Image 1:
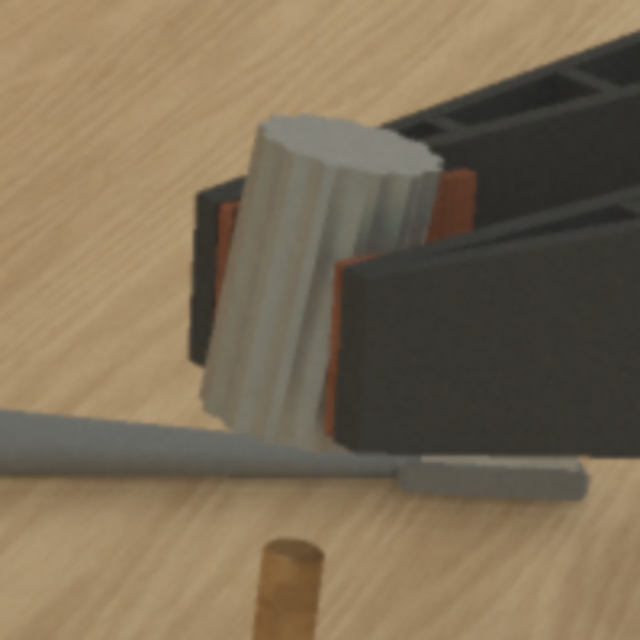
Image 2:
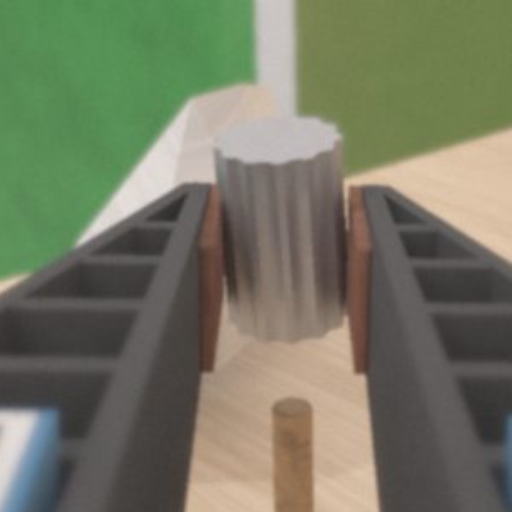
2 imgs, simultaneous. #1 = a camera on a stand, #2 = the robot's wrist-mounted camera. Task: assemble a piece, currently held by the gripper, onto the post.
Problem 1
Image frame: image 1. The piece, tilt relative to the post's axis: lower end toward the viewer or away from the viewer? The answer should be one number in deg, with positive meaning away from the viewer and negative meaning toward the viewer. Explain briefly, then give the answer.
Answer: If it were straight, the piece would be seen about 71° from end-on
It's seen about 72° from end-on
Its tail end leans 72 - 71 = 1° away from the viewer, so its lower end points toward the viewer
Answer: -1
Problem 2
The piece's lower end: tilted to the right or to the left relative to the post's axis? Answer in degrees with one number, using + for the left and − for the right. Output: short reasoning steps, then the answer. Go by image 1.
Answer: Lower end at (289, 417)
20 mm back along its center line: (343, 176)
If it were straight, that would be at (318, 173)
The difference has a component of 25.8 px to the right
At about 12.97 px/mm, that's 25.8 / 12.97 = 2.0 mm
Its tail end leans asin(2.0 / 20) = 6° that way, so its lower end points to the left
Answer: 6
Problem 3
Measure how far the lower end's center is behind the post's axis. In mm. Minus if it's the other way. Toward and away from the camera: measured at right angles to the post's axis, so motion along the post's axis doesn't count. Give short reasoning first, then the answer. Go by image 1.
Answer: Image 1: lower end at (289, 417), post at (294, 548)
Image 2: lower end at (289, 313), post at (292, 405)
Let g be the gap along the axis, d the offset away from image 1's camera, and s the offset to the right in image 1
s ≈ -1.6 mm
In image 1 it looks 10.1 mm out along the axis: 0.93 g + 0.36 d = 10.1
In image 2 it looks -0.1 mm across the axis (right is positive): 0.81 d - 0.59 s = -0.1
Solving: g = 11.4 mm, d = -1.3 mm
Answer: -1.3
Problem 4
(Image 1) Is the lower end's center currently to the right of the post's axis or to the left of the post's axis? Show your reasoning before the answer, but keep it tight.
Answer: Lower end at (289, 417), post at (294, 548)
Gap along the axis ≈ 11.3 mm
Pushed straight on, it lands at (273, 551)
Its miss has a component of 20.5 px to the left
Scale that way ≈ 12.52 px/mm
Offset = 20.5 / 12.52 = 1.6 mm
Answer: Left
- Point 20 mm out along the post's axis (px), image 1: (322, 310)
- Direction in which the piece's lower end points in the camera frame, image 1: [-0.19, 0.92, 0.35]
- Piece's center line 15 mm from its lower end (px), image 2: (281, 199)
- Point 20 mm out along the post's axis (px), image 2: (289, 252)
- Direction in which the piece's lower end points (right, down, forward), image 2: [0.07, 0.91, 0.42]
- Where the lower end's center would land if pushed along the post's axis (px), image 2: (291, 397)
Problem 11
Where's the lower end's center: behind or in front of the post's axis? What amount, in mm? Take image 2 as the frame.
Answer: 2.1 mm behind
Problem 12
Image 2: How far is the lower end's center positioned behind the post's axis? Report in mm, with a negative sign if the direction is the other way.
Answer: 2.1
